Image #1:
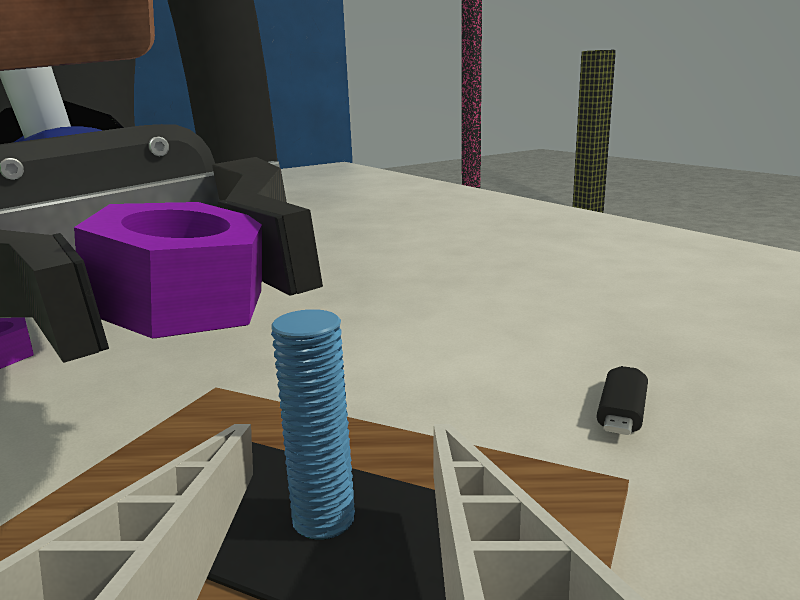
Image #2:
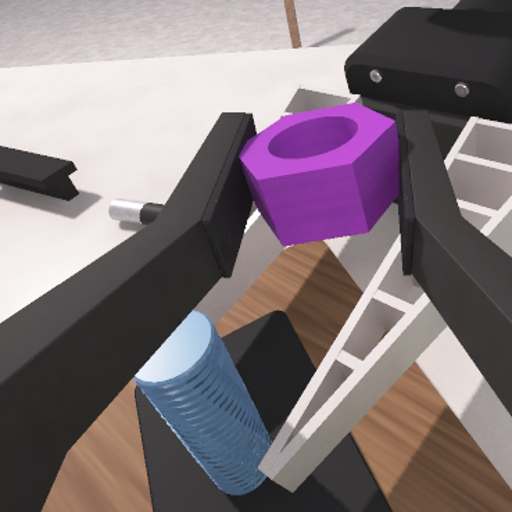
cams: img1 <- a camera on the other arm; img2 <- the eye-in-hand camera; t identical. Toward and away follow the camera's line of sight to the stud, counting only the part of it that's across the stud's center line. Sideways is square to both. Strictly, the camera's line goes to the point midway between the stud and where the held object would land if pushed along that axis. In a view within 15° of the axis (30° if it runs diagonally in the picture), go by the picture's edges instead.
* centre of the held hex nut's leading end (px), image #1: [177, 301]
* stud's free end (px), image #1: [305, 320]
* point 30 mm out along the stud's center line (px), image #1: [293, 186]
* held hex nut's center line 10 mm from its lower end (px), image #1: [177, 244]
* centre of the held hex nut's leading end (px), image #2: [331, 198]
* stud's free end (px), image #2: [170, 343]
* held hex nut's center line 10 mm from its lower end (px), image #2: [318, 153]
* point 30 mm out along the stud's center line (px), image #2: [96, 224]
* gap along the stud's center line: 16.9 mm
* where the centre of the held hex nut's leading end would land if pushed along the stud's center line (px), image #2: [341, 258]
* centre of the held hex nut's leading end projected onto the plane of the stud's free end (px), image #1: [192, 391]

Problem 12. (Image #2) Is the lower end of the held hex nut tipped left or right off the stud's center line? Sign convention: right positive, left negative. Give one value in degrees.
3

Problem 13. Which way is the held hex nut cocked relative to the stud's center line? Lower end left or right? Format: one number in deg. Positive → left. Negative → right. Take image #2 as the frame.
-3

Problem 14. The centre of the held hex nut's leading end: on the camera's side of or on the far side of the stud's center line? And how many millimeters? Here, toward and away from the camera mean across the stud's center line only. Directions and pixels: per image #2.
3.3 mm to the far side

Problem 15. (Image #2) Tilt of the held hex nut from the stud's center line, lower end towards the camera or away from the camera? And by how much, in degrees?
8° towards

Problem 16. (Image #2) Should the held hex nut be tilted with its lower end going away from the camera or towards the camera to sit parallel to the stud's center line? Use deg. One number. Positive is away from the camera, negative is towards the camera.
8
